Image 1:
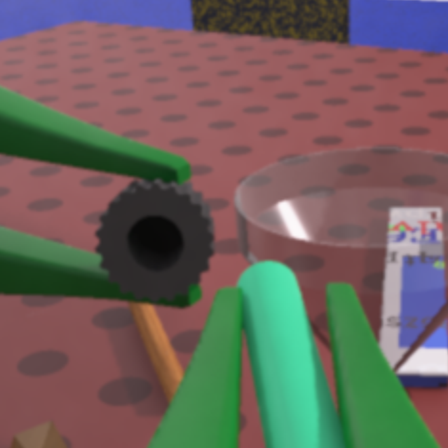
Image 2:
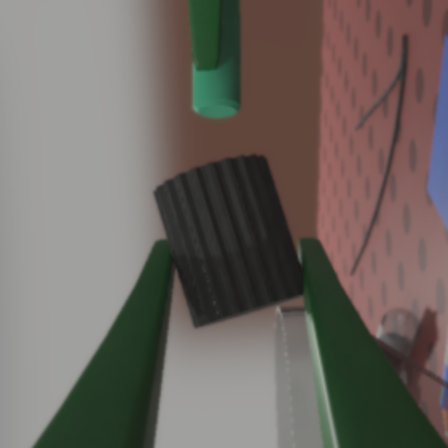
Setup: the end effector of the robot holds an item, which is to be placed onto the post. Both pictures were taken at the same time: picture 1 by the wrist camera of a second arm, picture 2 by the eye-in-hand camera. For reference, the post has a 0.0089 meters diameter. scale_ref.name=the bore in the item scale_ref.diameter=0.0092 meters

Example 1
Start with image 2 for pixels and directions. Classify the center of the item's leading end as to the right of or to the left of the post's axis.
left
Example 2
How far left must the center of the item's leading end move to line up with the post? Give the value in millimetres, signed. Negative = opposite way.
-1.3
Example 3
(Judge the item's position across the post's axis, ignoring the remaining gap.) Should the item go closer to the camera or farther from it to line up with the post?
Farther
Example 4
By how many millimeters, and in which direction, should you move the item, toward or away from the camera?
16.1 mm away from the camera
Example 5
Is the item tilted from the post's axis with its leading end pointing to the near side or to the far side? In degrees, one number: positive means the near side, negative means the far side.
1.6
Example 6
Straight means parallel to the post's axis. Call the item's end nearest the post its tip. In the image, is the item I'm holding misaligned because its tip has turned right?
No
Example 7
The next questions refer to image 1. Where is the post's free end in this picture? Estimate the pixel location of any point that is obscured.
(266, 285)
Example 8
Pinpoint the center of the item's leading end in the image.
(155, 243)
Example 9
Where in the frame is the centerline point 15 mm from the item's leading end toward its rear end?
(159, 231)
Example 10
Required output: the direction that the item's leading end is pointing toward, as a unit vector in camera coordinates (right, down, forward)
[0.08, 0.22, -0.97]
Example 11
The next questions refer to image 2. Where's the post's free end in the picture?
(216, 111)
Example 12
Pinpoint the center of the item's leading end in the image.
(209, 176)
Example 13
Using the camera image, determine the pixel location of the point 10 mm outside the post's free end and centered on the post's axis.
(217, 164)
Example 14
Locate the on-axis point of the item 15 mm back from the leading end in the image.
(237, 264)
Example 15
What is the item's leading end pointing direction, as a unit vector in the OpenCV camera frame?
[-0.29, -0.95, 0.10]
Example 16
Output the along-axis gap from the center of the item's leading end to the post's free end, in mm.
16.4
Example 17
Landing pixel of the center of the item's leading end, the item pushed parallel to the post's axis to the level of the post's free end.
(209, 79)
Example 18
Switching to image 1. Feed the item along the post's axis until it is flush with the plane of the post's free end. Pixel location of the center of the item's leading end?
(156, 291)
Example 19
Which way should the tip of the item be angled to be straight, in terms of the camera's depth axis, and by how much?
Away from the camera, 16.9°
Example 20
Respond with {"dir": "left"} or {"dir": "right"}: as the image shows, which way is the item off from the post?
{"dir": "left"}
